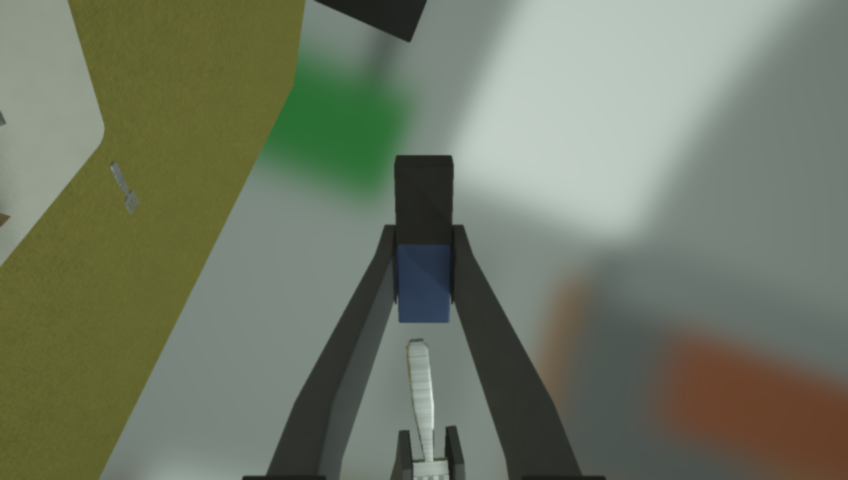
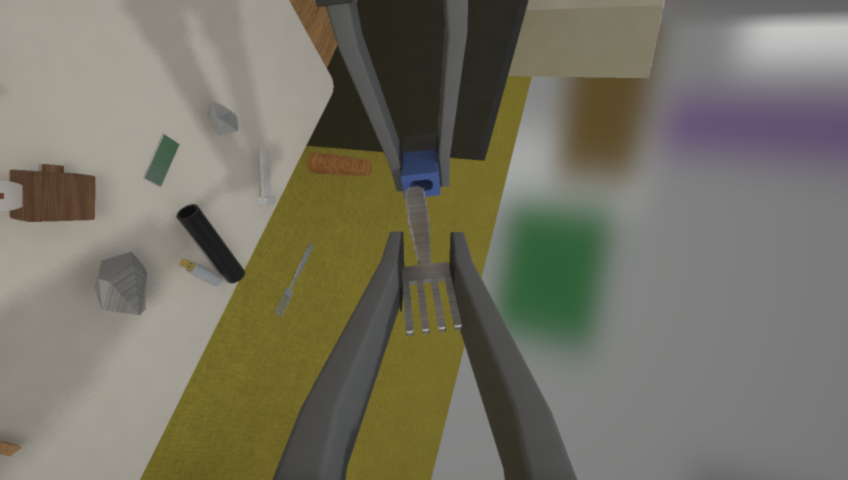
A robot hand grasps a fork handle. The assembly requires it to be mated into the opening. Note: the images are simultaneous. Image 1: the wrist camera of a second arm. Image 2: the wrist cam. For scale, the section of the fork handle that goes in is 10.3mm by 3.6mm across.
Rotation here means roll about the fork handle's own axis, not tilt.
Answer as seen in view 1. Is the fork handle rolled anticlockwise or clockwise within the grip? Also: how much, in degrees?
Clockwise, 5.4 degrees

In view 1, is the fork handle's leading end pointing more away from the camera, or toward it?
Toward
